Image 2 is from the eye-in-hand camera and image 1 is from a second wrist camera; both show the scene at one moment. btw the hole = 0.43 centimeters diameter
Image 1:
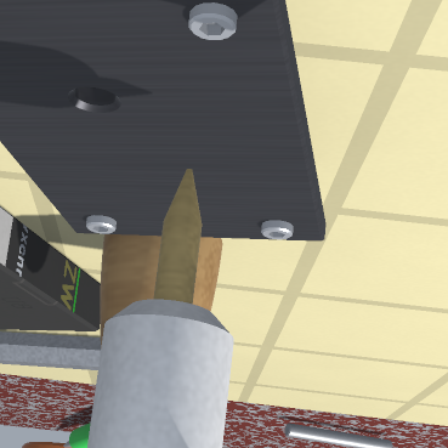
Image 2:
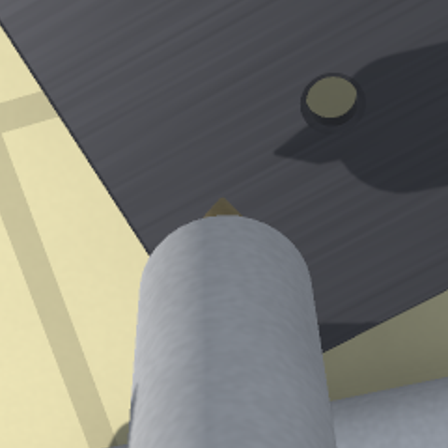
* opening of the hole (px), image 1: (94, 100)
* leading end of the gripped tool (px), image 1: (189, 169)
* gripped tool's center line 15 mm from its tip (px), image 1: (170, 321)
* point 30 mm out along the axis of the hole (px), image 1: (51, 394)
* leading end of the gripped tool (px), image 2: (222, 200)
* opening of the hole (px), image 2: (332, 103)
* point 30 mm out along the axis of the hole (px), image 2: (368, 262)
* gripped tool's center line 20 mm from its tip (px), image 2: (226, 321)
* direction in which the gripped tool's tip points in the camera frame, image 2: [-0.02, -0.34, 0.94]
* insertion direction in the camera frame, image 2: [-0.01, -0.33, 0.94]
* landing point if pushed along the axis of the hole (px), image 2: (221, 165)
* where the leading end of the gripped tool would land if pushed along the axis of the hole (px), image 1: (197, 99)

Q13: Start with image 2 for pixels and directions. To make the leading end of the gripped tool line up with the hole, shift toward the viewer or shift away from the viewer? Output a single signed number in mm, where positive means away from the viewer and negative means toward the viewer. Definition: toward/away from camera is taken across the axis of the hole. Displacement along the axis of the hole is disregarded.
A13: -4.2

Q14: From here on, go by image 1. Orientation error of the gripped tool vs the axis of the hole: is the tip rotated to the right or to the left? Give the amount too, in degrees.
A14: 0°
